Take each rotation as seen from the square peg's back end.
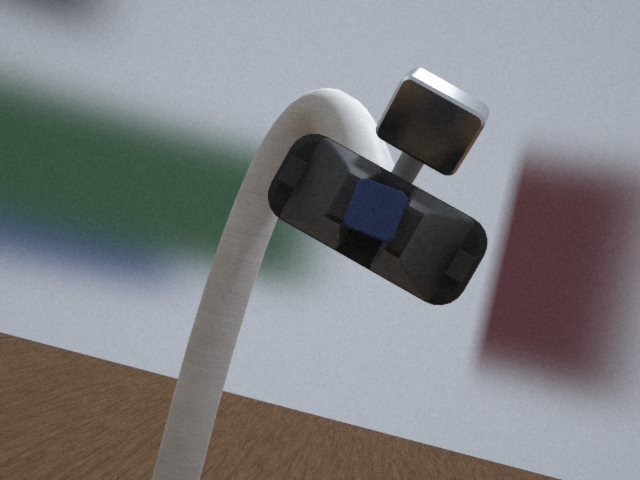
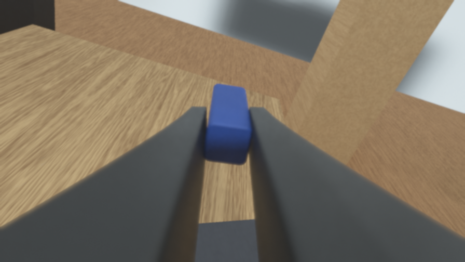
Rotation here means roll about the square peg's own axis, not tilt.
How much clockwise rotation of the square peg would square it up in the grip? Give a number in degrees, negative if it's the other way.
-8.5
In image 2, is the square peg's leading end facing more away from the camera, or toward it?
Away
